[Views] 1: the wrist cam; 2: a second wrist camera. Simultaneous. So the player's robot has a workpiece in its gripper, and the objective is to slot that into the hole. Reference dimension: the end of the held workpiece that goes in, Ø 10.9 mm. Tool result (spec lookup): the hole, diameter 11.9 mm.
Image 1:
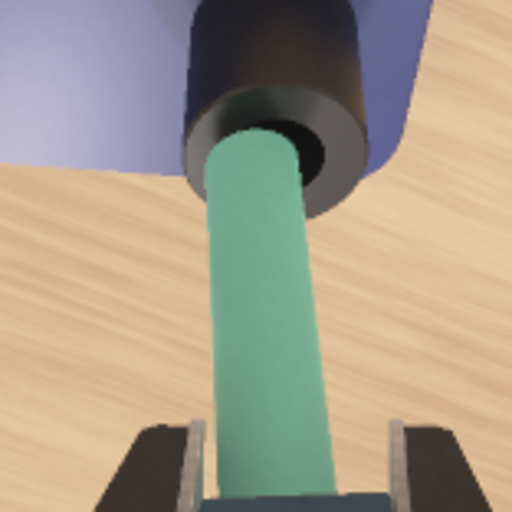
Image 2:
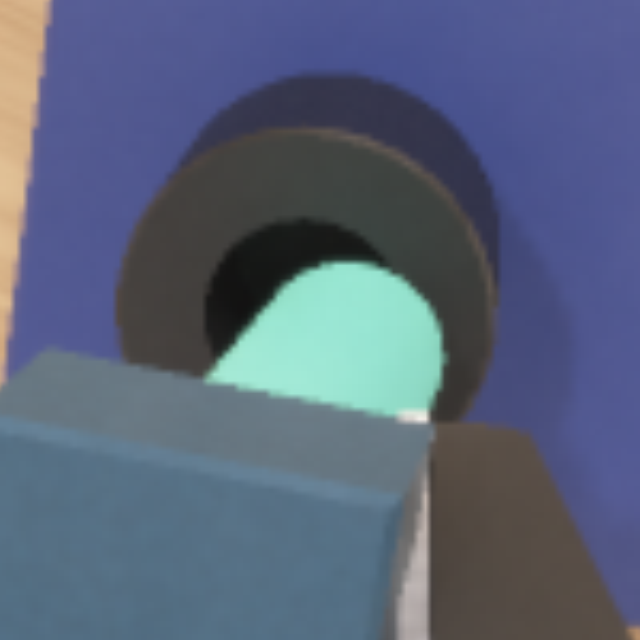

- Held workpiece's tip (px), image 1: (251, 159)
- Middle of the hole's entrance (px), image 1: (275, 157)
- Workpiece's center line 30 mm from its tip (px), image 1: (271, 420)
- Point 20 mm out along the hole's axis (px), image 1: (277, 312)
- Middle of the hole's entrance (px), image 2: (304, 318)
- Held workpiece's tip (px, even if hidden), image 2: (351, 352)
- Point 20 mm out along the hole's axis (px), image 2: (271, 415)
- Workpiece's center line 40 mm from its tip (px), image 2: (218, 560)
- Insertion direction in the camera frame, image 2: [0.06, -0.30, 0.95]
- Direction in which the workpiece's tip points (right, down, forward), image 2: [0.13, -0.26, 0.96]
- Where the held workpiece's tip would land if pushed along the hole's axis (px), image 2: (353, 345)
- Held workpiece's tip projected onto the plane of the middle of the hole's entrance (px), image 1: (251, 148)
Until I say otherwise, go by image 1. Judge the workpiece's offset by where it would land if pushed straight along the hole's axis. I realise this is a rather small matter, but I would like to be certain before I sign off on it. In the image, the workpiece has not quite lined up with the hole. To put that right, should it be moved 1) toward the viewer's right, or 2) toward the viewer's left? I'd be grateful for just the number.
1
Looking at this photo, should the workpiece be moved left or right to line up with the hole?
It should be moved right.
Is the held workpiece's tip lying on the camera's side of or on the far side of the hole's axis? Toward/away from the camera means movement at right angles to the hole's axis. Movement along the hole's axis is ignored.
Camera's side
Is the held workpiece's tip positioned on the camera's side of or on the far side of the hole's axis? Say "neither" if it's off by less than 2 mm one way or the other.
neither
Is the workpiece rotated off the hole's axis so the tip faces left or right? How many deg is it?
Left, 4°
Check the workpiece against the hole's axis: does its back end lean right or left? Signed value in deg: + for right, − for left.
4
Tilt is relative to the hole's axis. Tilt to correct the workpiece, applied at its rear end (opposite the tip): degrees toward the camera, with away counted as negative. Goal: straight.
2°
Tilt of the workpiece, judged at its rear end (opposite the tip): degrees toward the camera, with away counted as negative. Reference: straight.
-2°
